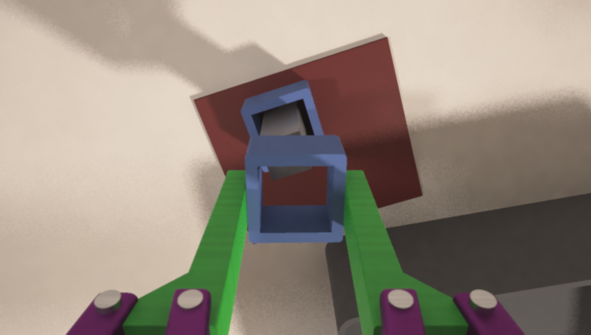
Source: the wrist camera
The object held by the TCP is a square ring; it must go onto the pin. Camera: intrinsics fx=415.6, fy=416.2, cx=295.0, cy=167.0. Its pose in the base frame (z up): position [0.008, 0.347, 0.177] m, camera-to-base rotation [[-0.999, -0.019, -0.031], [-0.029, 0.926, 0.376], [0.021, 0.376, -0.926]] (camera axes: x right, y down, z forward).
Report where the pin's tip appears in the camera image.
(285, 156)
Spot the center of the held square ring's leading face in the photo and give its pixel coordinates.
(294, 176)
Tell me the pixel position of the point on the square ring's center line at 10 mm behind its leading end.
(295, 189)
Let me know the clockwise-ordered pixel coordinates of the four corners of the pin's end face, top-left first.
(258, 143), (299, 130), (311, 168), (272, 180)
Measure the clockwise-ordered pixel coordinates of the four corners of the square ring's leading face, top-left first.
(249, 135), (339, 134), (336, 214), (253, 214)
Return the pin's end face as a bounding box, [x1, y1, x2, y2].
[258, 130, 311, 180]
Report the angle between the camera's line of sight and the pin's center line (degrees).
21
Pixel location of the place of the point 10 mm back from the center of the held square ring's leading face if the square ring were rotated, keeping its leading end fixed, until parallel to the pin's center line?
(295, 189)
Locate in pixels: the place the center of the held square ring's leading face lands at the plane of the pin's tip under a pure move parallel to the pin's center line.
(294, 169)
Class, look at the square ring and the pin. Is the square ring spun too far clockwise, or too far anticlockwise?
clockwise
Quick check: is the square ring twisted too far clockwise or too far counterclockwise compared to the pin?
clockwise
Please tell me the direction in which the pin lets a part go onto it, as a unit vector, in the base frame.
[0.00, 0.00, -1.00]
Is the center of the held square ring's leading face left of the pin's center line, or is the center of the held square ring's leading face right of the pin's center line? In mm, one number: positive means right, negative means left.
2.9
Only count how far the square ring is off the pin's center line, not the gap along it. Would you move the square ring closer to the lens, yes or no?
Yes
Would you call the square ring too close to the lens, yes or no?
No
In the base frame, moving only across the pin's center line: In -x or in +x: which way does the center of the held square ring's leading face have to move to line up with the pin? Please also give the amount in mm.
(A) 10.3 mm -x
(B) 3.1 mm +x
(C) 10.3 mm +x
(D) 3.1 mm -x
B
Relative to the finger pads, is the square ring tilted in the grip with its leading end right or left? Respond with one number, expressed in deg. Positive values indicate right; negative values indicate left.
-1
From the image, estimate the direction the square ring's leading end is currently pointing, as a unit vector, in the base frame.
[0.00, 0.00, -1.00]
